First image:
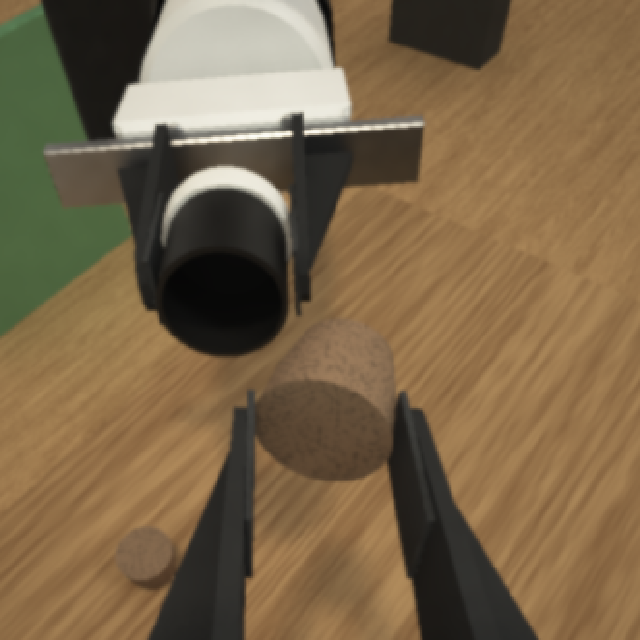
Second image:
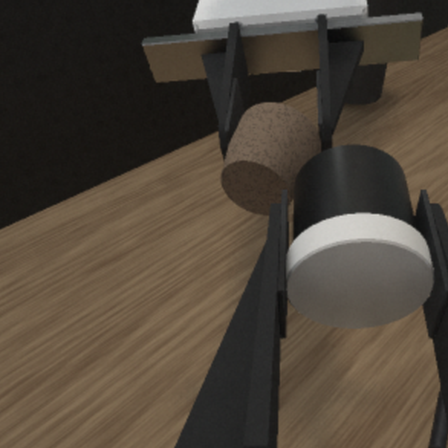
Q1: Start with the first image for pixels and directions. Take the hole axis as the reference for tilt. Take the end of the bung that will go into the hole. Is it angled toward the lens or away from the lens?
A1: Away from the lens

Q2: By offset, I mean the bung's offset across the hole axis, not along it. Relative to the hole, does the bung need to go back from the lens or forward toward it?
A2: Forward toward the lens, 7.9 mm.

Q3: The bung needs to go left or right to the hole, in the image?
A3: Left

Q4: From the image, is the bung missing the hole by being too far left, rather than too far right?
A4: No

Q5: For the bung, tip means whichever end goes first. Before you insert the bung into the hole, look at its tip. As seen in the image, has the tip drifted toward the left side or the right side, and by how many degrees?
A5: The right side, 16 degrees
